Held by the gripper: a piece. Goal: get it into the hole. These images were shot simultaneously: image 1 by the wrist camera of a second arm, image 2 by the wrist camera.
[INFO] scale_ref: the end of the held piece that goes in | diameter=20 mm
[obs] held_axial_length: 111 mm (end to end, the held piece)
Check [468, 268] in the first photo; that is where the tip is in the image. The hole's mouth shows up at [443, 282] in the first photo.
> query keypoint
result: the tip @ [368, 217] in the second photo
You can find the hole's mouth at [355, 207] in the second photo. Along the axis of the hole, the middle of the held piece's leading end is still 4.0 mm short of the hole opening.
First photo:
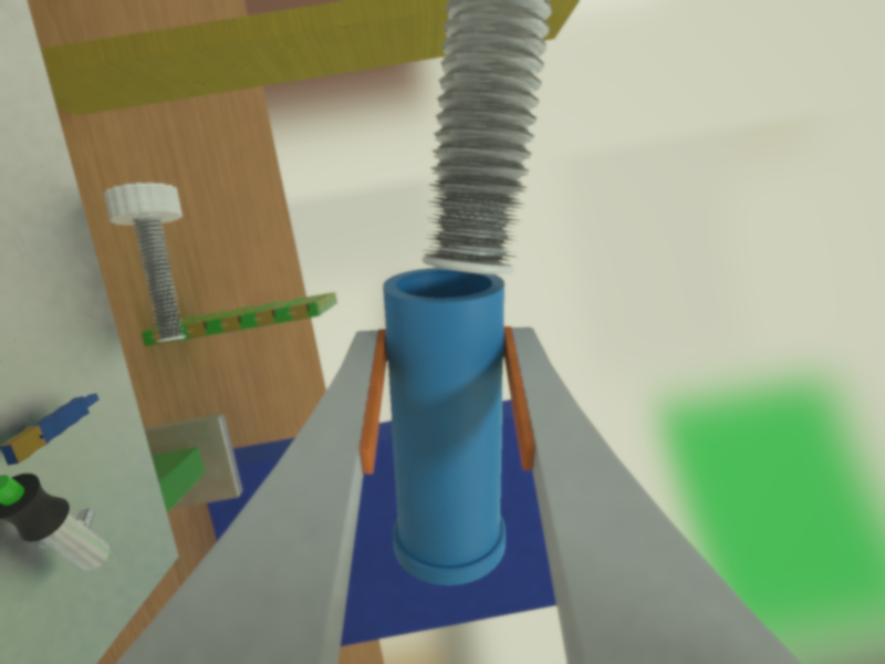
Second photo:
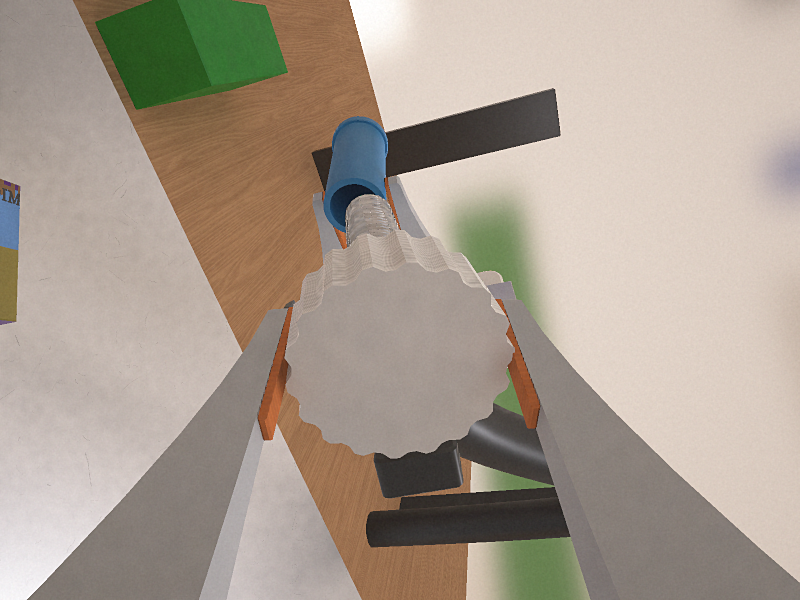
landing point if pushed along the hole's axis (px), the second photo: [369, 212]
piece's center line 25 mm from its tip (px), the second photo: [373, 236]
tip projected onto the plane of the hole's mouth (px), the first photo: [468, 287]
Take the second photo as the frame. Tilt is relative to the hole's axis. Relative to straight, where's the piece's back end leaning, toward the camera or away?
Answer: It's leaning toward the camera.
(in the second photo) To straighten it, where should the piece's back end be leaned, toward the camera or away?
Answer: It should be leaned away from the camera.
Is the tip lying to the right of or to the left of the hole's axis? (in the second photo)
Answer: right
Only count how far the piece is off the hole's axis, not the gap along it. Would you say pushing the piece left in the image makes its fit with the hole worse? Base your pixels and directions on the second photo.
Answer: No
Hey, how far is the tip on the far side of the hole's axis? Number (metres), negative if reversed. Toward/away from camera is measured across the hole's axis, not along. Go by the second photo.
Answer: 0.0018
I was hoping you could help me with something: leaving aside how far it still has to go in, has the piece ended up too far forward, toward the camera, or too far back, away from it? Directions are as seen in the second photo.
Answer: back
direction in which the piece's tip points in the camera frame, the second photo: [-0.13, -0.44, 0.89]
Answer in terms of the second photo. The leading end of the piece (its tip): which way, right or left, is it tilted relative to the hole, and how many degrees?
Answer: Left, 4°
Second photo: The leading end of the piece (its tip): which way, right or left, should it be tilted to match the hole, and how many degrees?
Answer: Right, 4°
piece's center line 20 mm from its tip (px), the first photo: [480, 166]
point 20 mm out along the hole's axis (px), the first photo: [441, 185]
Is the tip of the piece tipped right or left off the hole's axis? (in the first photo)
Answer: left
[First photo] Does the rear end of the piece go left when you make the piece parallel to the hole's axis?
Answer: yes
